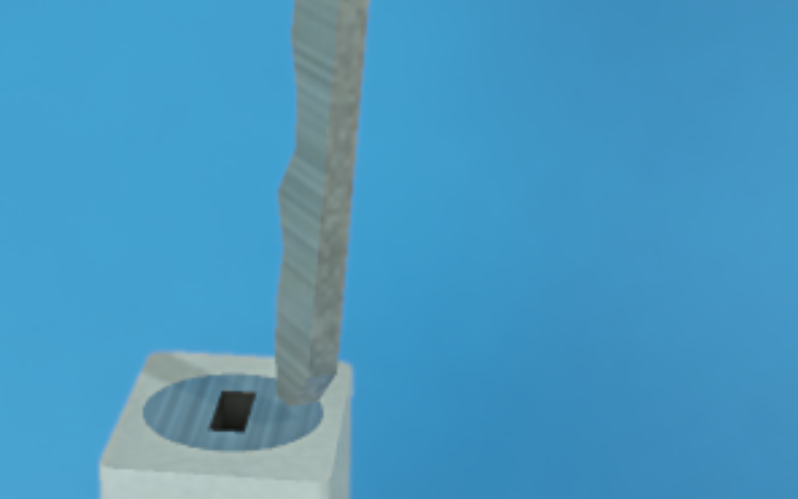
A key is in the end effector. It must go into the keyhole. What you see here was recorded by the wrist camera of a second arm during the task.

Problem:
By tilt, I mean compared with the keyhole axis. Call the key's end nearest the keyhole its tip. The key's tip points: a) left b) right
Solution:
a
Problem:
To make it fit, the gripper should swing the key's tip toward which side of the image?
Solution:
Right
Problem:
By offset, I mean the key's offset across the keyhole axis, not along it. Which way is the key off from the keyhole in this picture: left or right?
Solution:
right
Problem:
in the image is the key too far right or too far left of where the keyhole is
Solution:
too far right
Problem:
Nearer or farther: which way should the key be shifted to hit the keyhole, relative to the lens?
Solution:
Farther
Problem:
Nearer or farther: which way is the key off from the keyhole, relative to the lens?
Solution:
Nearer
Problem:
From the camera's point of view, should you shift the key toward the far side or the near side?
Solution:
The far side
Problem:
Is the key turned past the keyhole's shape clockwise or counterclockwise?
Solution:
counterclockwise
